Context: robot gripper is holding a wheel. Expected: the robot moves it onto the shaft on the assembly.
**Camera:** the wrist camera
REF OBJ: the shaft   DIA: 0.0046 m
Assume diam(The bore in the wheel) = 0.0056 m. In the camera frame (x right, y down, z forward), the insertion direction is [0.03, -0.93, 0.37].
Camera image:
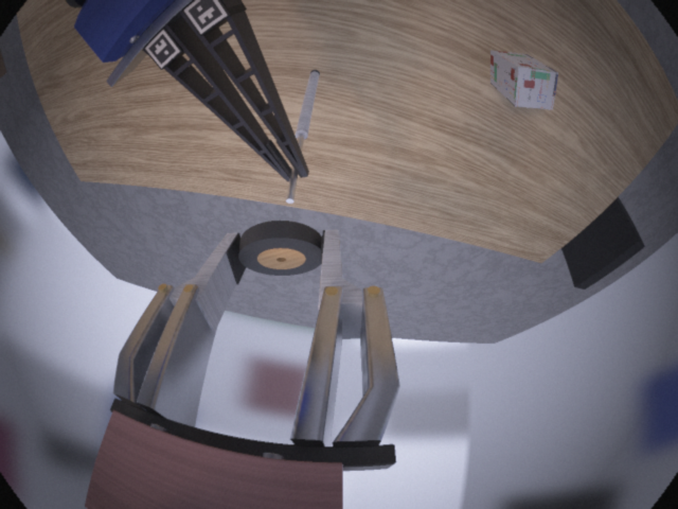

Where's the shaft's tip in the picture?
(290, 201)

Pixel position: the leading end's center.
(281, 243)

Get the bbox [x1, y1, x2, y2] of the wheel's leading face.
[240, 219, 323, 260]

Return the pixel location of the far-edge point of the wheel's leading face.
(280, 260)

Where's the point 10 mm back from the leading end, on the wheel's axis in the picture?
(281, 259)

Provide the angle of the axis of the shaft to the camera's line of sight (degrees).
57

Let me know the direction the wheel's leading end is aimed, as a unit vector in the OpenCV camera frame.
[-0.09, -0.89, 0.44]

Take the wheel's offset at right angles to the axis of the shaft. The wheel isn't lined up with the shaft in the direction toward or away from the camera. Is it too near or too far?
Too far

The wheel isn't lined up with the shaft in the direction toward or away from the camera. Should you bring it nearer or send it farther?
Nearer

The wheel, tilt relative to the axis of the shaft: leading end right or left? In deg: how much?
6 deg left

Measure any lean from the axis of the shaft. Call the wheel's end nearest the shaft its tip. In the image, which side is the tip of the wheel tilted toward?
Left

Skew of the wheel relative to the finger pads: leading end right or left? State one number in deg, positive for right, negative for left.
-5

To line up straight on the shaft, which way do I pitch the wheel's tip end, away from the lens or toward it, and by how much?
Toward the lens, 6°

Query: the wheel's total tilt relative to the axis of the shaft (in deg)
8
